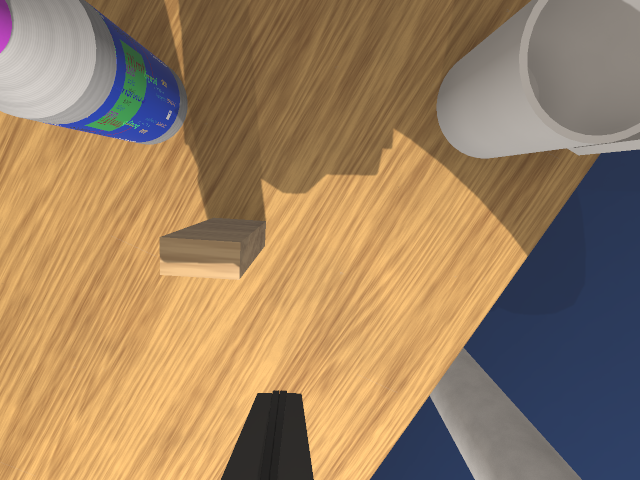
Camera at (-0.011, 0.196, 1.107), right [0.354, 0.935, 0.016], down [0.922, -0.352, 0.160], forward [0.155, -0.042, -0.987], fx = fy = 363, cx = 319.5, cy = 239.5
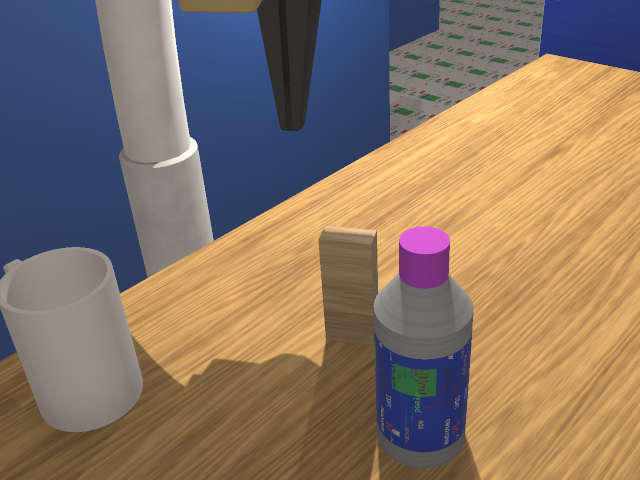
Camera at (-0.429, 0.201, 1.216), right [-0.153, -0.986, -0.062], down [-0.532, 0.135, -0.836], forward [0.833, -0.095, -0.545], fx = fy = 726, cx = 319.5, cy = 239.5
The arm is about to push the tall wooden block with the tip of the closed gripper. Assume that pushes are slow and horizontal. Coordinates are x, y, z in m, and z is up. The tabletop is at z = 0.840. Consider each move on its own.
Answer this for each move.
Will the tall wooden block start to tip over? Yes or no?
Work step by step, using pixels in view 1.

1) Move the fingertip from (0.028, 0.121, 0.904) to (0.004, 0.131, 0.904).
Center of mass: (223, 242)
Path: (215, 291) to (216, 247)
The push is 0.064 m up, and the edge of the base is 0.009 m past the center of mass.
Tipping takes table friction over about 0.1, and most tables have more.
Answer: Yes

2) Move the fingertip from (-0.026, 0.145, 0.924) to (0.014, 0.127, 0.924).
Center of mass: (223, 242)
Path: (207, 189) to (206, 274)
The push is 0.084 m up, and the edge of the base is 0.009 m past the center of mass.
Tipping takes table friction over about 0.1, and most tables have more.
Answer: Yes
